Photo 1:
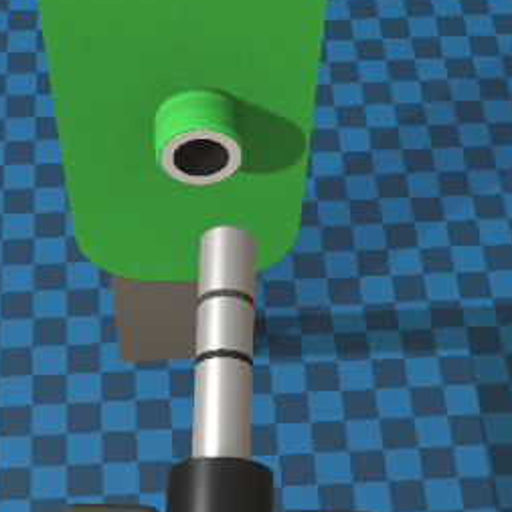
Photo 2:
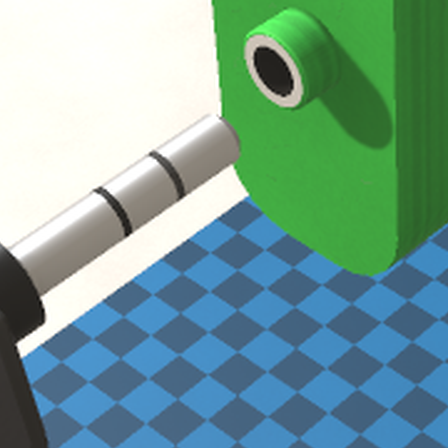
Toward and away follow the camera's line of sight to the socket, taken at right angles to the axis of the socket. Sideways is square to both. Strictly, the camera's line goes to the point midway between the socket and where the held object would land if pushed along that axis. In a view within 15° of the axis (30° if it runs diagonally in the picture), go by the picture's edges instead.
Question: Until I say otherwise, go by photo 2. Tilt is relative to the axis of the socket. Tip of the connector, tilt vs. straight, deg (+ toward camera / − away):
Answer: 7°
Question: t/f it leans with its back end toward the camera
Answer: false
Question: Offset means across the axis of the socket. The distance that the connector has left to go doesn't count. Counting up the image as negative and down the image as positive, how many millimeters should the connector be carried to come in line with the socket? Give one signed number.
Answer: -3.2 mm
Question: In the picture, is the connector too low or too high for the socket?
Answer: It's too low in the picture.
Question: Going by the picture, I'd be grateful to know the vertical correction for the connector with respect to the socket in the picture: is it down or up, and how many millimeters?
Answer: Up, 3.2 mm
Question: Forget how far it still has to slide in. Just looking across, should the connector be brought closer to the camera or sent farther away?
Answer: farther away
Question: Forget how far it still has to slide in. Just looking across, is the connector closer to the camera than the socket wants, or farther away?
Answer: closer
